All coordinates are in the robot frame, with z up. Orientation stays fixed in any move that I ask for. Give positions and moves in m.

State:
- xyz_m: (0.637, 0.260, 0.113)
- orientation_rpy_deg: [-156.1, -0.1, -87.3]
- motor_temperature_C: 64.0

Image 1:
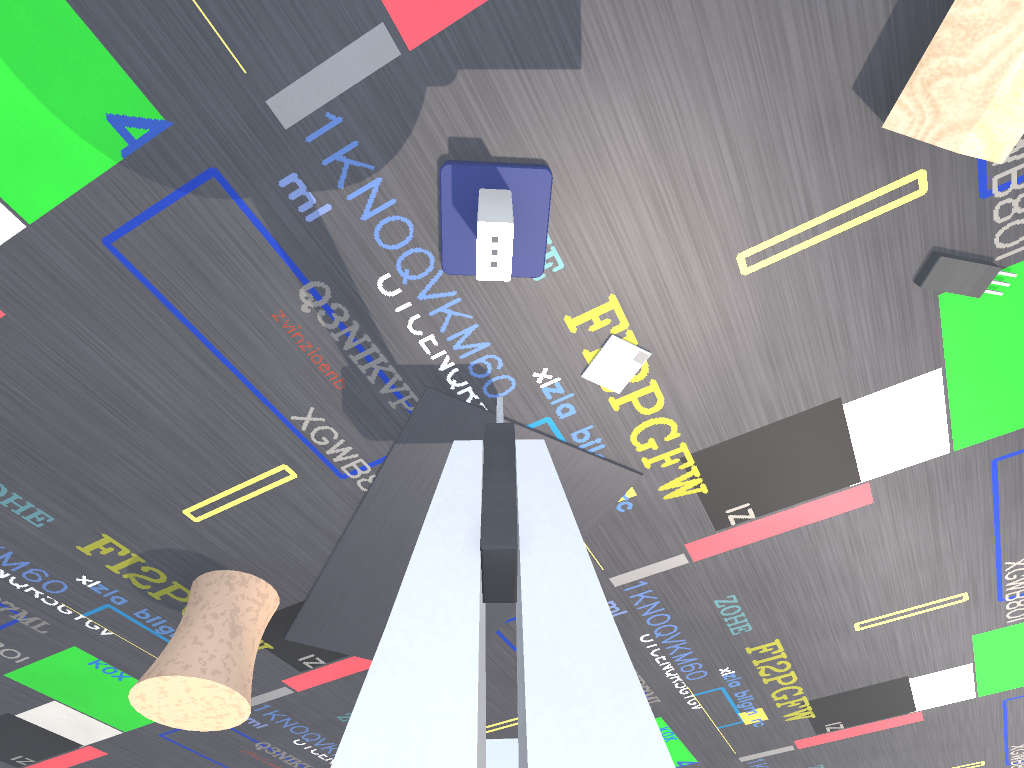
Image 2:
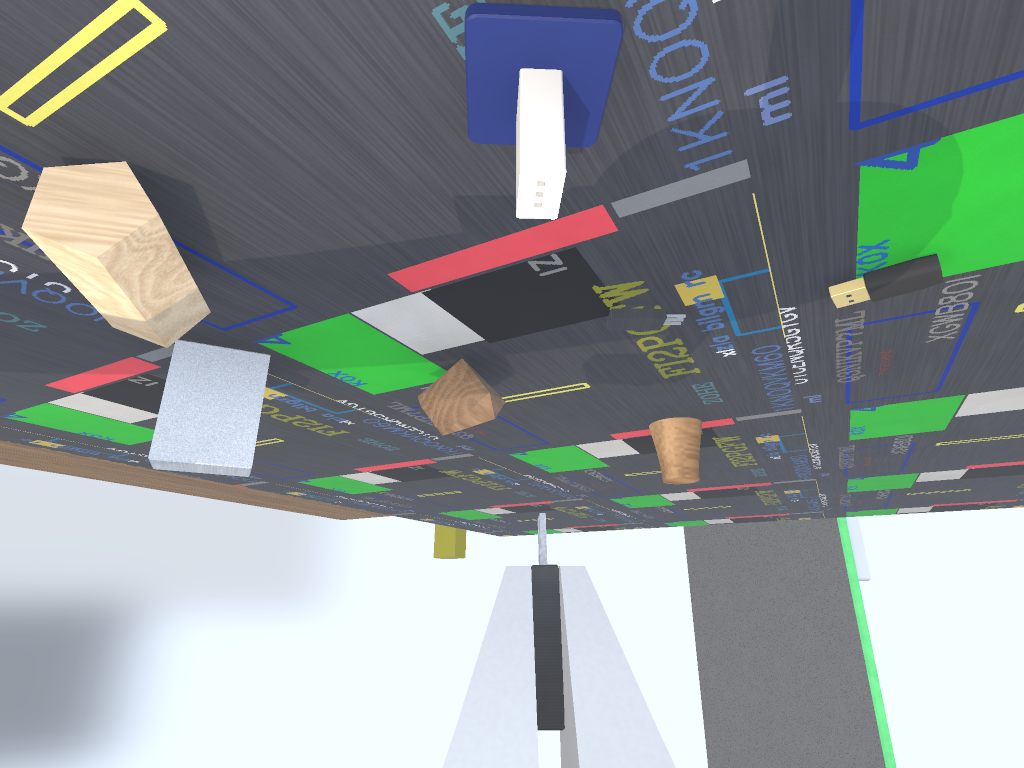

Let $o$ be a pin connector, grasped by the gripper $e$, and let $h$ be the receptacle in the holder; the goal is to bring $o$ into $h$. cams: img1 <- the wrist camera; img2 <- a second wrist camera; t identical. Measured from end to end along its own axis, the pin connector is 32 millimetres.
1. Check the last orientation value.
[-156.1, -0.1, -87.3]
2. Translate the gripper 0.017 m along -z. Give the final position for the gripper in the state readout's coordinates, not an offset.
(0.637, 0.260, 0.096)
